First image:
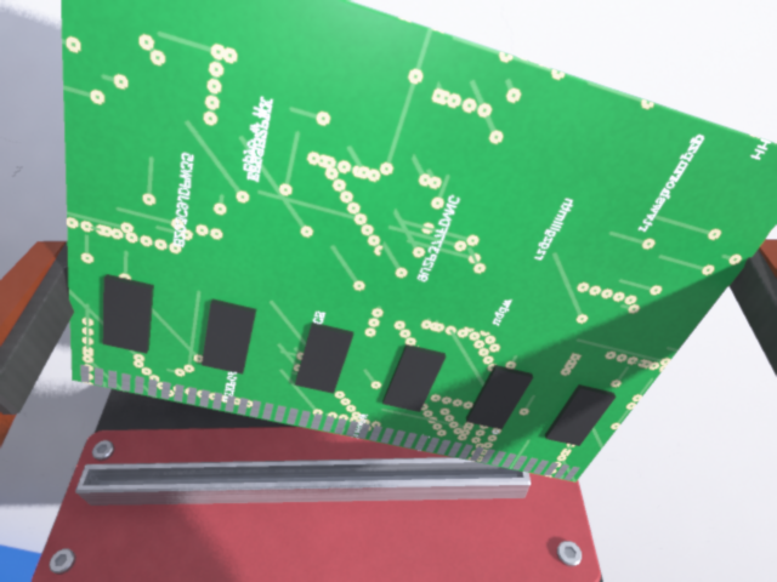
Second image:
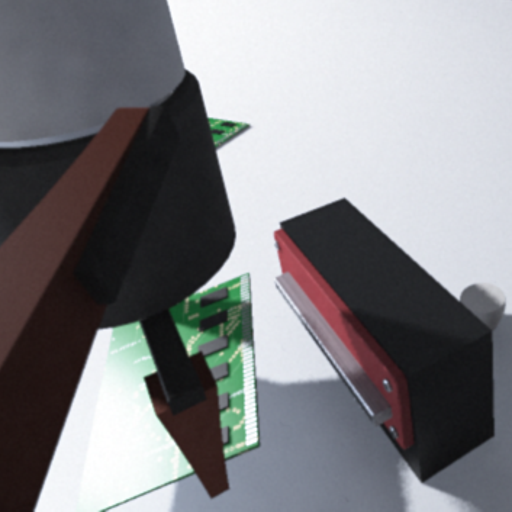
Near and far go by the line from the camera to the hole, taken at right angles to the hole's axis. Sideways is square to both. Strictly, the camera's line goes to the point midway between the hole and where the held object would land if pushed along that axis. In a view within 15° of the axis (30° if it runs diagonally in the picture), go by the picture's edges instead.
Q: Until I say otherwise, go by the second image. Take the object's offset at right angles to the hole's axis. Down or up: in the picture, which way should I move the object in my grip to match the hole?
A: down

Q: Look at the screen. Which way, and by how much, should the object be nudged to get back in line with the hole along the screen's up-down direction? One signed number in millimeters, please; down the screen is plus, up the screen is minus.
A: +9 mm

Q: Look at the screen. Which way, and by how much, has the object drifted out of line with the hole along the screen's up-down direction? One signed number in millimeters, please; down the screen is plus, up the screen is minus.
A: -9 mm

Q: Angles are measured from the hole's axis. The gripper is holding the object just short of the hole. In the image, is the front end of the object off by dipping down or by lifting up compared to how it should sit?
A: down

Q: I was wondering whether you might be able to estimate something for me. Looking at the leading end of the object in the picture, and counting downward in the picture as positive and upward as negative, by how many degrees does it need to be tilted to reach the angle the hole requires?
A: -3.3°

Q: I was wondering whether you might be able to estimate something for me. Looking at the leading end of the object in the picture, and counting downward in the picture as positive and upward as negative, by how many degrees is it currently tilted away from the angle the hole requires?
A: +3.3°

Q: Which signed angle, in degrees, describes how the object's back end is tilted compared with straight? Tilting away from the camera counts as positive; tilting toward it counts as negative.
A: +22.6°

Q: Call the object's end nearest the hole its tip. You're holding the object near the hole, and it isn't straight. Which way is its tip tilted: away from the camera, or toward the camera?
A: toward

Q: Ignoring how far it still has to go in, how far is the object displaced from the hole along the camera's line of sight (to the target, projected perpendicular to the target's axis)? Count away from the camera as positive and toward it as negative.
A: +6 mm

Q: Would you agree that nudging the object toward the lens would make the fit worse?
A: No
